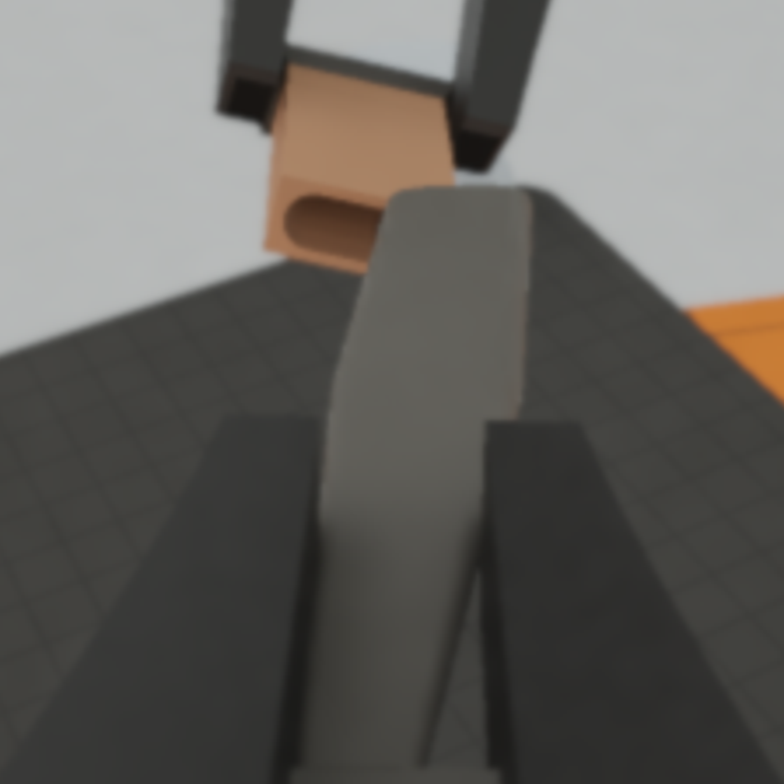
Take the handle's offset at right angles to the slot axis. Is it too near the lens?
Yes
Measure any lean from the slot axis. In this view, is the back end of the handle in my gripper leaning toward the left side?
Yes
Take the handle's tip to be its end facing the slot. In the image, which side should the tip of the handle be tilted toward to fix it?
Left
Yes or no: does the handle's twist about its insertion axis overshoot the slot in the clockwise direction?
No
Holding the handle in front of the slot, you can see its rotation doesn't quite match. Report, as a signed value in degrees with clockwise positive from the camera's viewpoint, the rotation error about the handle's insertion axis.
-18 degrees
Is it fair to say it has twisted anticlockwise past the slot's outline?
Yes
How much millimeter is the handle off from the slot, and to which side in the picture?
11 mm to the right
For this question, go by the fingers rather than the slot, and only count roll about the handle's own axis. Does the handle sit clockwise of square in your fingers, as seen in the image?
No
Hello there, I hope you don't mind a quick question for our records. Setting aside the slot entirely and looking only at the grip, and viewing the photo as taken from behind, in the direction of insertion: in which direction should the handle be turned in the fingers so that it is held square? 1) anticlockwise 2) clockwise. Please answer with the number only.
2
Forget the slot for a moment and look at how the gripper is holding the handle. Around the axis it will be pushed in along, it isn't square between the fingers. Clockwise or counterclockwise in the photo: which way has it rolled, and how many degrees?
counterclockwise, 4 degrees
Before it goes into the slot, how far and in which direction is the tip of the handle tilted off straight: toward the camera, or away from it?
6° away from the camera
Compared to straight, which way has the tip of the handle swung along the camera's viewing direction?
Away from the camera
